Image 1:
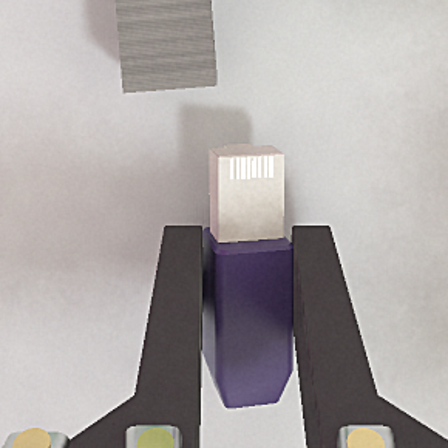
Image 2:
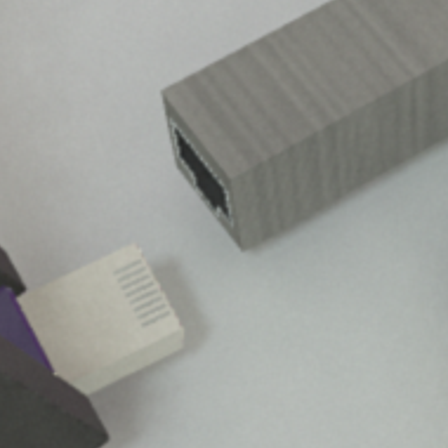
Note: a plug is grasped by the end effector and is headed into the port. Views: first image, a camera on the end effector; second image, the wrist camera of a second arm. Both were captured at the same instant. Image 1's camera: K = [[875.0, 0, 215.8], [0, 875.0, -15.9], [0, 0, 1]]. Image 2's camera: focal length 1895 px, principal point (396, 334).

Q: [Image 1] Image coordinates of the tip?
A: (246, 150)

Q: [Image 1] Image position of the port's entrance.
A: (172, 83)

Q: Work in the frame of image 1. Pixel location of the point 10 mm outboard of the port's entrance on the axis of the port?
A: (176, 140)

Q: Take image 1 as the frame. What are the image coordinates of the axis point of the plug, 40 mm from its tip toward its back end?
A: (246, 376)

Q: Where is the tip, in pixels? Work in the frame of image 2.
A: (160, 294)

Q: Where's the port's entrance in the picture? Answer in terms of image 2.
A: (202, 172)

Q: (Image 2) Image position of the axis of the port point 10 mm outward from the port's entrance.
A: (129, 212)

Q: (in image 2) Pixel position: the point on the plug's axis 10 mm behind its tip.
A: (80, 333)

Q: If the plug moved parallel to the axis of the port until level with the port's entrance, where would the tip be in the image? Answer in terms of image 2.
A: (255, 241)

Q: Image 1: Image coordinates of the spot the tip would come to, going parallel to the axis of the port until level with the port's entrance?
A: (240, 77)

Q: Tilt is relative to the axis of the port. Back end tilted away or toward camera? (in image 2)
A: away

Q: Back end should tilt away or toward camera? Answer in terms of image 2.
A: toward

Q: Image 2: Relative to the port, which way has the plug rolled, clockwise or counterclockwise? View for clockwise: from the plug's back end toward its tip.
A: Clockwise

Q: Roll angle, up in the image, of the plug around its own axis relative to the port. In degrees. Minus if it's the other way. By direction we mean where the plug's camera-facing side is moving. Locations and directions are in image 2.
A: -13

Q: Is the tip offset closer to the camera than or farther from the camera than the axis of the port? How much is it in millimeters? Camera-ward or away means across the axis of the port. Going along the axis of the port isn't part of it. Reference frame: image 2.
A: Closer, 7 mm

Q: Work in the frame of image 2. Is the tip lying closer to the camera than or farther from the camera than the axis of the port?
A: Closer

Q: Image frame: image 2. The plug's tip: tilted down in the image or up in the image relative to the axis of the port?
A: Down
